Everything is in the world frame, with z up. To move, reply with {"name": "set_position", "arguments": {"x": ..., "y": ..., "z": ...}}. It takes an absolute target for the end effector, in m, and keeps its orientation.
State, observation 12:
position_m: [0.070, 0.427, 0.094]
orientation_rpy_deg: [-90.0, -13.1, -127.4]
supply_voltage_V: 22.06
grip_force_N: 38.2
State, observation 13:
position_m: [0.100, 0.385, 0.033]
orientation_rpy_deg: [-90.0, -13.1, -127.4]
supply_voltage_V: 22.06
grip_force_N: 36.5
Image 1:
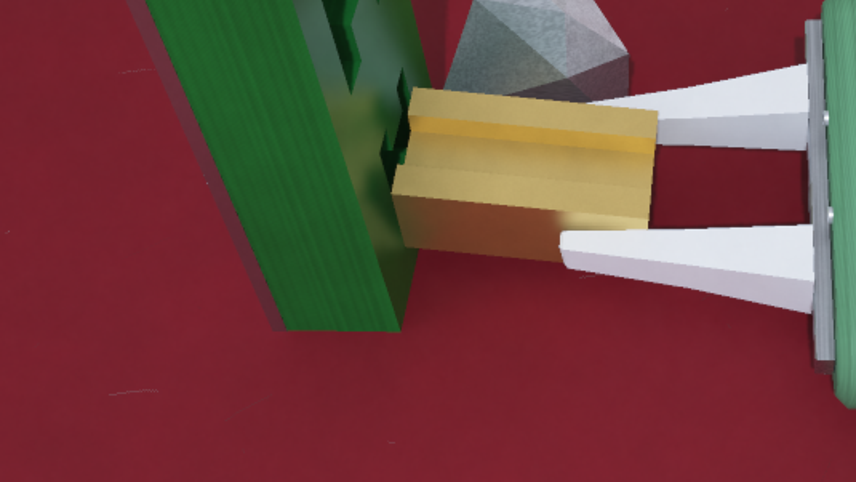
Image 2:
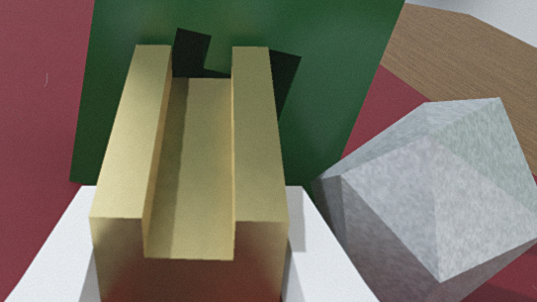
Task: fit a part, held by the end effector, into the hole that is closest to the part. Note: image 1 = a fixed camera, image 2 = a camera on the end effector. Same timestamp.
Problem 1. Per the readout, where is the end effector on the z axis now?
0.033 m

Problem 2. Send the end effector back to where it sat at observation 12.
{"name": "set_position", "arguments": {"x": 0.070, "y": 0.427, "z": 0.094}}
